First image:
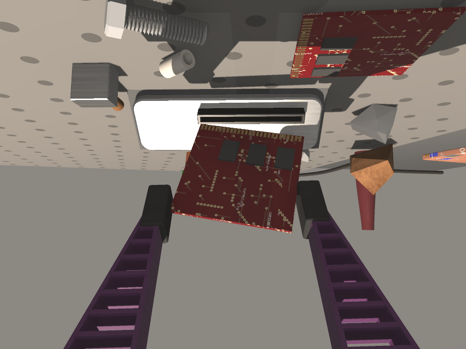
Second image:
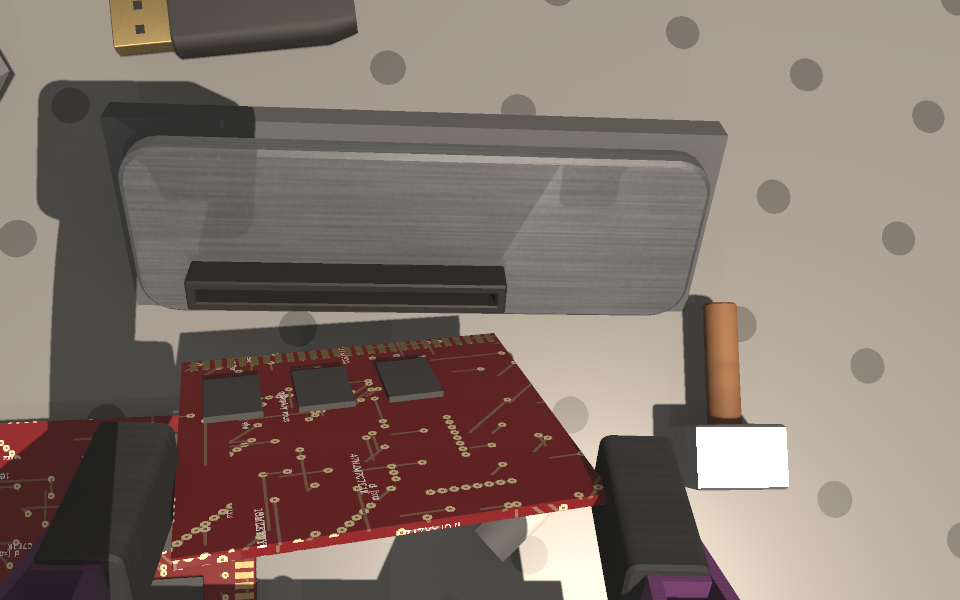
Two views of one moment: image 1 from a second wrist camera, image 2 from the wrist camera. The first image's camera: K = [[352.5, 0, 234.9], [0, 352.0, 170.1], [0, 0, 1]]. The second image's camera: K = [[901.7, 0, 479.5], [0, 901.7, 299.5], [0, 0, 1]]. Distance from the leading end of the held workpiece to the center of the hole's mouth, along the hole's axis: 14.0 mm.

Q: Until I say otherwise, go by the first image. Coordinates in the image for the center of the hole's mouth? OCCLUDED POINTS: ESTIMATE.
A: (251, 119)
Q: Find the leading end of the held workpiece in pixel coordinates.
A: (251, 130)
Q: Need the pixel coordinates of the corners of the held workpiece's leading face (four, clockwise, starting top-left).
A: (202, 123), (302, 136), (302, 138), (202, 125)
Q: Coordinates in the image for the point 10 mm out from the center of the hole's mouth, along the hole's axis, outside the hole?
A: (251, 128)
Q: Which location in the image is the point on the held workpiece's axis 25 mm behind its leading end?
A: (242, 168)
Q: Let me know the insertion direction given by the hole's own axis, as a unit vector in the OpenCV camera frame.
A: [0.02, -0.63, 0.78]
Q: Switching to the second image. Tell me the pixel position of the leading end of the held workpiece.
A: (344, 350)
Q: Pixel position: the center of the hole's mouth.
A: (348, 298)
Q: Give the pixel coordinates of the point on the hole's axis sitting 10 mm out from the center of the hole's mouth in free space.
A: (345, 331)
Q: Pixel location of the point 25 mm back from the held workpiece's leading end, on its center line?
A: (367, 416)
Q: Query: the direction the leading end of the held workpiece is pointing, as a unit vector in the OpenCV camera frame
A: [-0.27, -0.35, 0.89]
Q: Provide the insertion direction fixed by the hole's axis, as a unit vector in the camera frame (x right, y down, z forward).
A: [-0.06, -0.59, 0.80]
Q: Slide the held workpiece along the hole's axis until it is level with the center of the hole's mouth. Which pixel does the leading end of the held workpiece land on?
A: (348, 304)
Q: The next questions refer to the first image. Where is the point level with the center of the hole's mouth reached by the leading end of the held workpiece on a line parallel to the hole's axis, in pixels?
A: (250, 117)
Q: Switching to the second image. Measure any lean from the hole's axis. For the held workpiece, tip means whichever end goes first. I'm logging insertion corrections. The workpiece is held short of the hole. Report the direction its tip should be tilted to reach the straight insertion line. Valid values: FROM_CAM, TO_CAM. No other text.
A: TO_CAM
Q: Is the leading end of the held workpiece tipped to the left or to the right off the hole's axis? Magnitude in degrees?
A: 10° left
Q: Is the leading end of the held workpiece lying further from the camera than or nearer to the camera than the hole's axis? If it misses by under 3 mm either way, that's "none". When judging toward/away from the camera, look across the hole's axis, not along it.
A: none
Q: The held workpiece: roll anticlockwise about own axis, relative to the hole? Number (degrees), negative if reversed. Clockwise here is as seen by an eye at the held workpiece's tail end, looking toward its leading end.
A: 0
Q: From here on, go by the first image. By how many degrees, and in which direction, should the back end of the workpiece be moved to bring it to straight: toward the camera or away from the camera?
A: 15°, toward the camera
